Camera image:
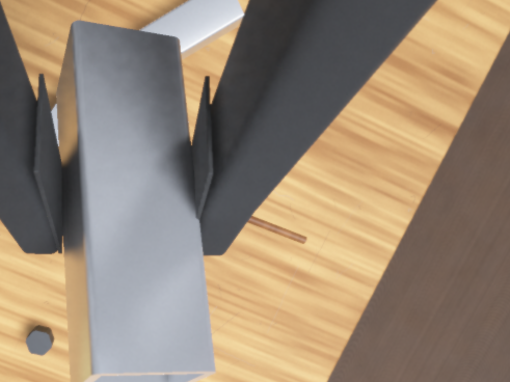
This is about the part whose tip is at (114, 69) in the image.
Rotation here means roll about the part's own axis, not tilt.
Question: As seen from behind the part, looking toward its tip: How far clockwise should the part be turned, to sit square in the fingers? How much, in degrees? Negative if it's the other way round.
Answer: -16

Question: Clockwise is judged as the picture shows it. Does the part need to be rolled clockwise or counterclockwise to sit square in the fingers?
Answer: counterclockwise

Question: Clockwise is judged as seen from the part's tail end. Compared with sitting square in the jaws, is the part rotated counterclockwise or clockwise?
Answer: clockwise

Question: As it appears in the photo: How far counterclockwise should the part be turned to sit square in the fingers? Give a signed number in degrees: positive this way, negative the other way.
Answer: 16
